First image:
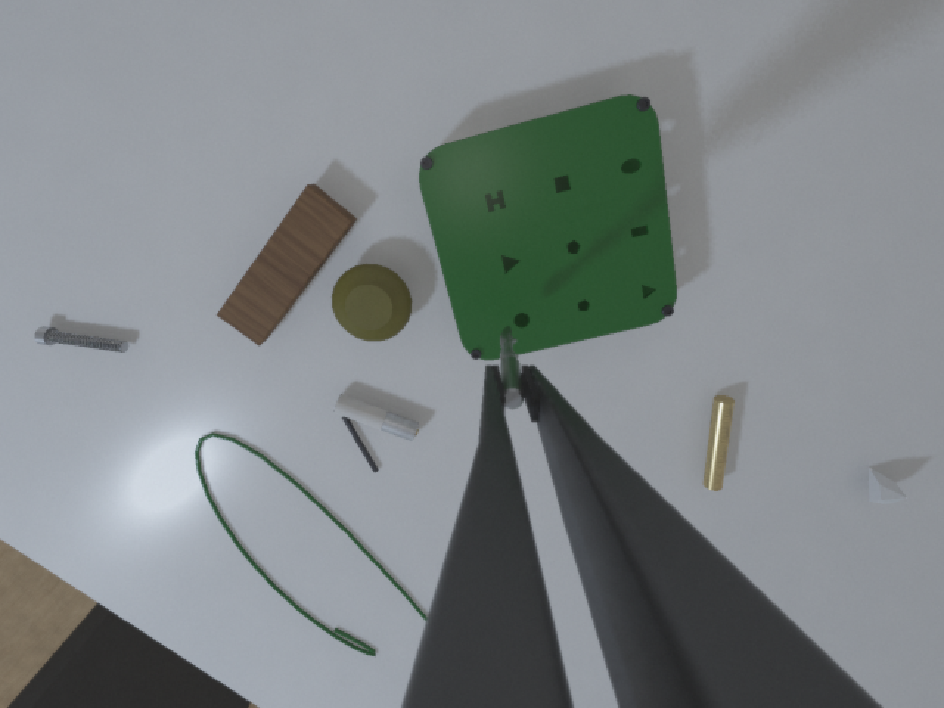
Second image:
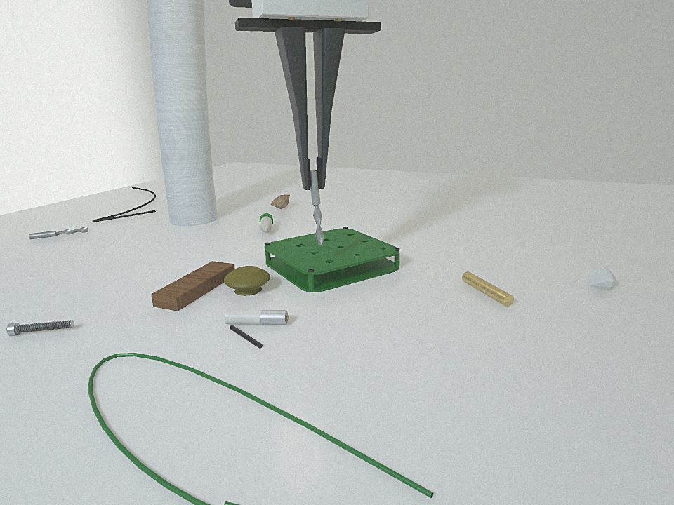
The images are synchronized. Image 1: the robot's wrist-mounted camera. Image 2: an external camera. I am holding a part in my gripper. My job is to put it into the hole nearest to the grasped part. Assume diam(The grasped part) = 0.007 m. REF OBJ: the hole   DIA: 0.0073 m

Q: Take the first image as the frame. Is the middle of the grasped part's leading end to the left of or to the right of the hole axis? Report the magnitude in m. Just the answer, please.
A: Left, 0.0075 m
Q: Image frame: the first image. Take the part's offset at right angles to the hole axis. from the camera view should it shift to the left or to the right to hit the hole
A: to the right
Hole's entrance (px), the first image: (521, 320)
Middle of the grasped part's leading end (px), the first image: (507, 333)
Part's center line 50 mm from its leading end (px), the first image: (511, 382)
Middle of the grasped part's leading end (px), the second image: (320, 244)
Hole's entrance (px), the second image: (329, 261)
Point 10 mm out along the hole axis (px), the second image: (329, 250)
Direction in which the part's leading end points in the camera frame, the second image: [0.08, 0.94, 0.34]
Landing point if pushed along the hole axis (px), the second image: (321, 262)
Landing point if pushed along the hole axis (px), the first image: (505, 321)
